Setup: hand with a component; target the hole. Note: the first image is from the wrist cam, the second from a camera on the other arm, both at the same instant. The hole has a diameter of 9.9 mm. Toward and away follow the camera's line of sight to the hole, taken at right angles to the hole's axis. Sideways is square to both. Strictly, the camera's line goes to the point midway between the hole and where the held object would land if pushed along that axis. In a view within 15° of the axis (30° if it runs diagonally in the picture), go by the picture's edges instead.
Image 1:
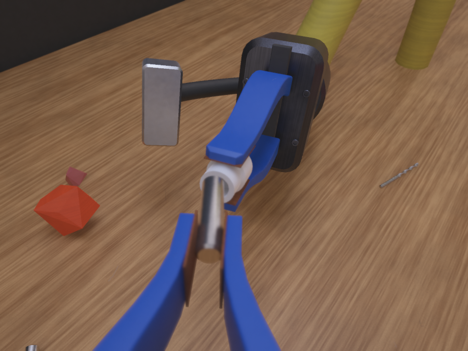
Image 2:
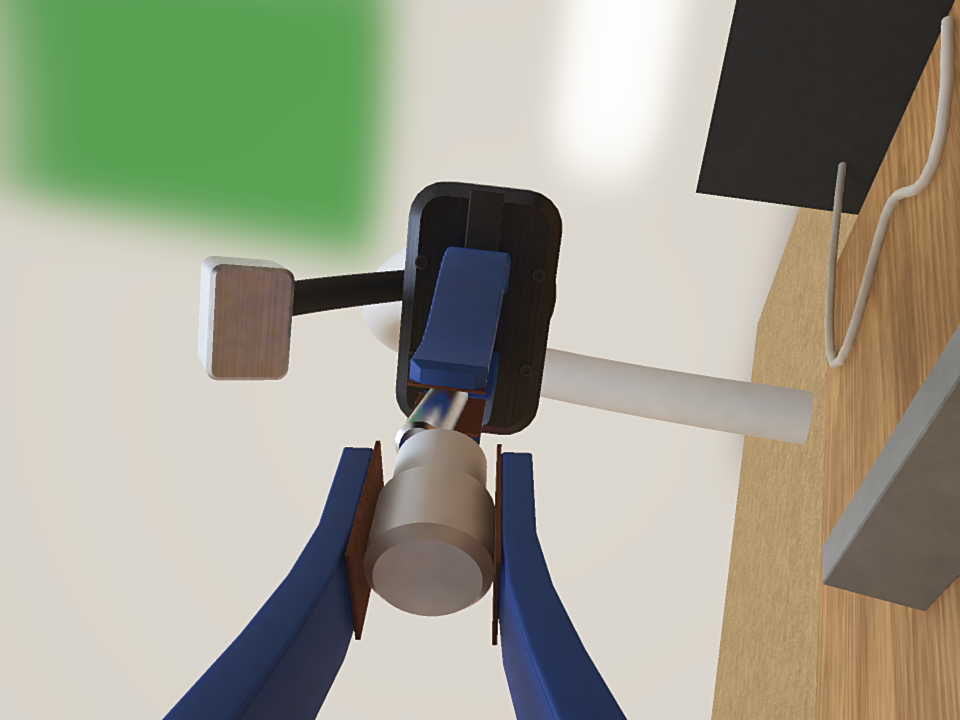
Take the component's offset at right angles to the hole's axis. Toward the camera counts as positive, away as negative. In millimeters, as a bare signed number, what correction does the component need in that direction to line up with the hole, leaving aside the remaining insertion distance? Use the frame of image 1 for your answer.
-4
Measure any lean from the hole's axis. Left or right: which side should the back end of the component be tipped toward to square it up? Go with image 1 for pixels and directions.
Left
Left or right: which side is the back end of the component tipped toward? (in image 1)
Right
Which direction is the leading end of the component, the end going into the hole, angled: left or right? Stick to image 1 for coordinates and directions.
left
